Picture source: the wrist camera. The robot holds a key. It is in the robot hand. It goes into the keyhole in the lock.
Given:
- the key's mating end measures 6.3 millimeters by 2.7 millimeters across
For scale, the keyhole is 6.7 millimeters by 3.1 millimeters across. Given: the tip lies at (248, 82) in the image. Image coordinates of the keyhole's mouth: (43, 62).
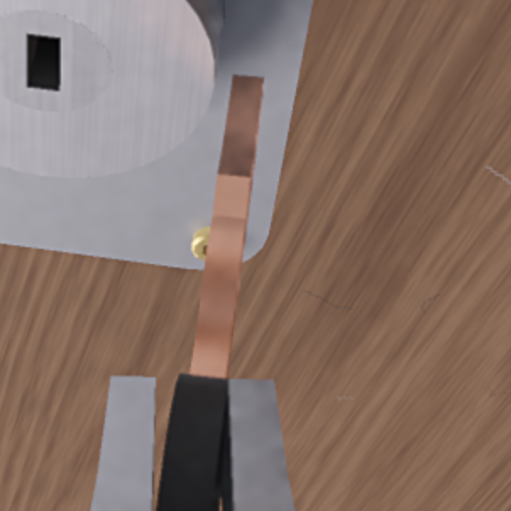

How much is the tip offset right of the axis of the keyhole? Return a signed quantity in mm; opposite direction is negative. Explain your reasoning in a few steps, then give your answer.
Tip at (248, 82), keyhole at (43, 62)
Gap along the axis ≈ 0.2 mm
Pushed straight in, it lands at (248, 80)
Its miss has a component of 204.8 px right
Scale that way ≈ 11.34 px/mm
Offset = 204.8 / 11.34 = 18.1 mm
Answer: 18.1

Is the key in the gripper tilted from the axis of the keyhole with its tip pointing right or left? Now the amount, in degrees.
0°

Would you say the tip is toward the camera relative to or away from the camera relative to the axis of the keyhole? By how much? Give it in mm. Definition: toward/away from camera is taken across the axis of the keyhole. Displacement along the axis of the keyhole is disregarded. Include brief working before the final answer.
Tip at (248, 82), keyhole at (43, 62)
Gap along the axis ≈ 0.2 mm
Pushed straight in, it lands at (248, 80)
Its miss has a component of 19.3 px toward the camera
Scale that way ≈ 8.11 px/mm
Offset = 19.3 / 8.11 = 2.4 mm
Answer: toward, 2.4 mm

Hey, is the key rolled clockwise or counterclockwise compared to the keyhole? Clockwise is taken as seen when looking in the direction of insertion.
counterclockwise

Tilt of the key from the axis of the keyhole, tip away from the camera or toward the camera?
toward

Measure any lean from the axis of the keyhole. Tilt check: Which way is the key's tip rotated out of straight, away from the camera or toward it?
The tip is rotated 5° toward the camera.
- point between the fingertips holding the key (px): (189, 428)
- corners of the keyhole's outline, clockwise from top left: (25, 32), (61, 37), (60, 91), (26, 87)
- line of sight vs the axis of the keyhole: 46°
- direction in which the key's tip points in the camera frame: [0.16, -0.86, 0.49]
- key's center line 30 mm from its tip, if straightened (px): (210, 362)
